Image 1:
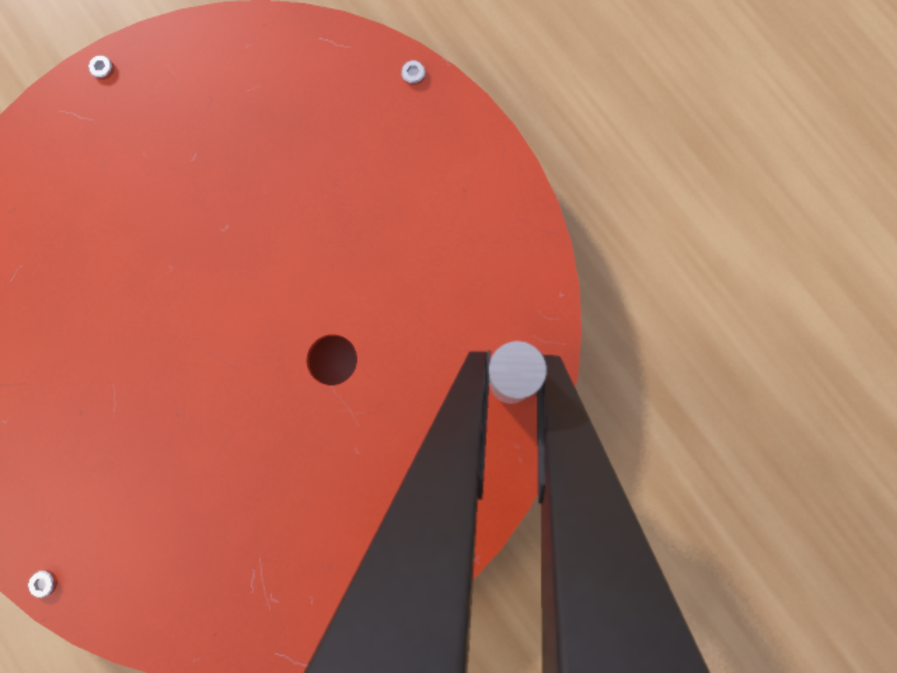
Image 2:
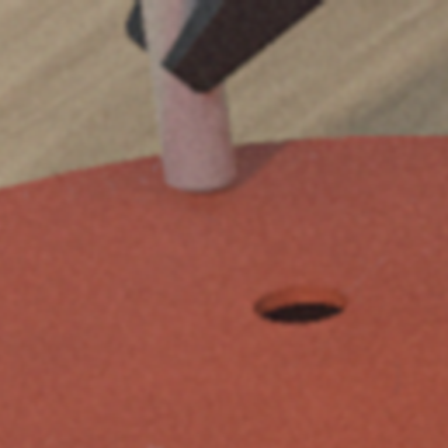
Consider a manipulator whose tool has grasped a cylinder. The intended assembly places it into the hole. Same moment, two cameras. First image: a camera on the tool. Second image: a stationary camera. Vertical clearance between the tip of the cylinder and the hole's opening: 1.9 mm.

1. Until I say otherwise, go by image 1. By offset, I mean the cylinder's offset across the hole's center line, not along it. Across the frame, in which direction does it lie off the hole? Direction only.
right
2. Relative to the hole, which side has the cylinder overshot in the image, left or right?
Right
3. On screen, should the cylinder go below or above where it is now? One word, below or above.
above
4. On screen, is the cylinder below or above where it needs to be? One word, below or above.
below
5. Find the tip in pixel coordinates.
(510, 382)
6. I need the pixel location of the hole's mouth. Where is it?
(331, 359)
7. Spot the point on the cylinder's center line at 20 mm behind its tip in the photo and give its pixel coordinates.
(513, 377)
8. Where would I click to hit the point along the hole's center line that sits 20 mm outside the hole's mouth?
(309, 351)
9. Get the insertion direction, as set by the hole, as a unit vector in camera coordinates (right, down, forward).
[0.05, 0.13, 0.99]
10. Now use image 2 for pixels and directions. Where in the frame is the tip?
(200, 176)
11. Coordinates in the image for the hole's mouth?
(301, 304)
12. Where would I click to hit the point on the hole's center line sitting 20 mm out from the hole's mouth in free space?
(284, 151)
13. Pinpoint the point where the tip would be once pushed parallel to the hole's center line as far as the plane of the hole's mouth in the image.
(202, 189)
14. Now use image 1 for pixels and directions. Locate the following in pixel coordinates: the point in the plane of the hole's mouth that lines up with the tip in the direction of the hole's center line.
(510, 382)
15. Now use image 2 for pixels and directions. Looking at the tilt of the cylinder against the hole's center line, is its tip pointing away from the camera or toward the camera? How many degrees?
0°
